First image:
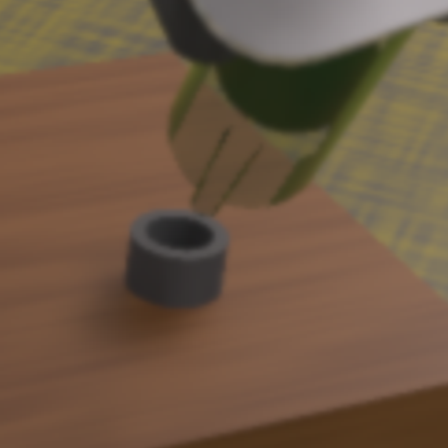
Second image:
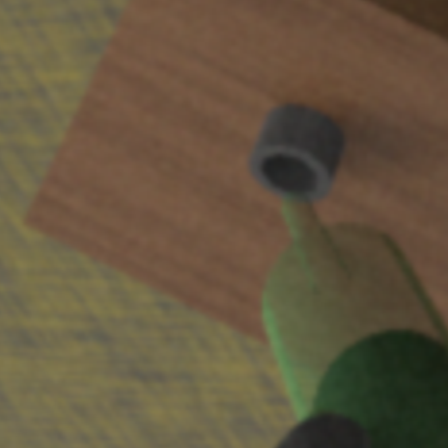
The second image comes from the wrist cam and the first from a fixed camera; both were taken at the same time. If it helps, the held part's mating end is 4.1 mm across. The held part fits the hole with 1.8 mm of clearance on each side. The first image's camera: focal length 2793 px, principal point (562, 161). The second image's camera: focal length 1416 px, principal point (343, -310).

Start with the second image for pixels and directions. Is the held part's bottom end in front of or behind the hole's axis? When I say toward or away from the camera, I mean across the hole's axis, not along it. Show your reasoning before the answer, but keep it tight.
The second image: tip at (294, 203), hole at (289, 174)
The first image: tip at (205, 203), hole at (180, 233)
Let g be the gap along the axis, d the offset away from the second image's camera, and s the offset to the right in the second image
s ≈ 1.8 mm
In the second image it looks 2.8 mm out along the axis: 0.83 g + 0.56 d = 2.8
In the first image it looks 2.3 mm across the axis (right is positive): -0.66 d - 0.75 s = 2.3
Solving: g = 7.1 mm, d = -5.5 mm
So: In front
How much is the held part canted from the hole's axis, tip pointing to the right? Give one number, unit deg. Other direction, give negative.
-19
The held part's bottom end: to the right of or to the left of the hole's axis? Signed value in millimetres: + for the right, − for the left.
1.8
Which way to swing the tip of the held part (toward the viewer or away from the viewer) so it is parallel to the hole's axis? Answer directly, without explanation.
Toward
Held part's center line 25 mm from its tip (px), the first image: (252, 123)
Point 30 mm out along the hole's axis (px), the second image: (205, 402)
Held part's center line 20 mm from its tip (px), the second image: (333, 286)
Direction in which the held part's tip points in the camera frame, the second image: [-0.24, -0.08, 0.97]
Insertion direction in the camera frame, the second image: [0.27, -0.55, 0.79]
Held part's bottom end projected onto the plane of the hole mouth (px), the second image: (312, 155)
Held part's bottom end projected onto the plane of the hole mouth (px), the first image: (198, 259)
